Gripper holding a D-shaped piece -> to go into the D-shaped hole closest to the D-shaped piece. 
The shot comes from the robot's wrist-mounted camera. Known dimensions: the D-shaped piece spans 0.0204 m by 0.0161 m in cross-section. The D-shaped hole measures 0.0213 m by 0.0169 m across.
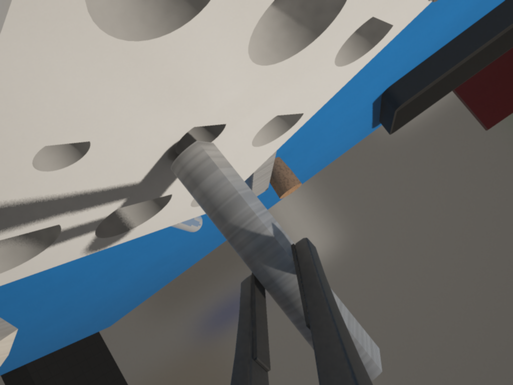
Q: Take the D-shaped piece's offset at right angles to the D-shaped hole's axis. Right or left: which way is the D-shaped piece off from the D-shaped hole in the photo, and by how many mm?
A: Left, 5.4 mm

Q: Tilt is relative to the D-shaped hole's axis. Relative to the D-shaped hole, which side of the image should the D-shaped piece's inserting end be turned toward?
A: Right

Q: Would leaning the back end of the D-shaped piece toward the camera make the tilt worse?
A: No

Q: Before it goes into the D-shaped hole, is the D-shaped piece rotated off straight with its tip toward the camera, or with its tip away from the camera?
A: It's rotated with its tip toward the camera.
